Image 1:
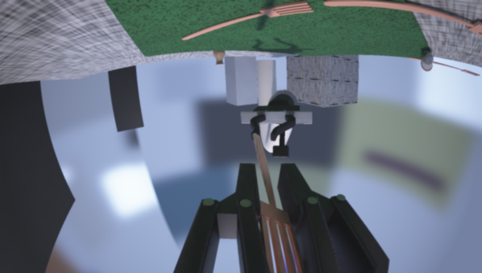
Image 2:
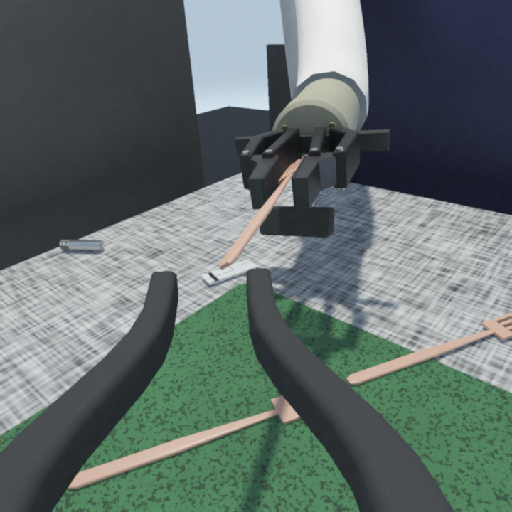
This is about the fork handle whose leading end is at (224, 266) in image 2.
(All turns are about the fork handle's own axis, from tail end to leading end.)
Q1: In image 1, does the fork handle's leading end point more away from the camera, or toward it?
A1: away
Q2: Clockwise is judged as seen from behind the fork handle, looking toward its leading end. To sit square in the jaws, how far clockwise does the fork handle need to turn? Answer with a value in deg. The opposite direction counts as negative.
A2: -30
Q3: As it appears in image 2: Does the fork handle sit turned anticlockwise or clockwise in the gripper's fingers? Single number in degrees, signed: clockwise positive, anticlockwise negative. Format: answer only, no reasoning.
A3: -30
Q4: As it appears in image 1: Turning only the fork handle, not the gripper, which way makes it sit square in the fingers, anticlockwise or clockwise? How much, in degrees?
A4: anticlockwise, 30°
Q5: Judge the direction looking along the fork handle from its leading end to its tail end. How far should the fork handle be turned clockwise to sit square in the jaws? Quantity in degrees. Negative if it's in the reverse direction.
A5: 30
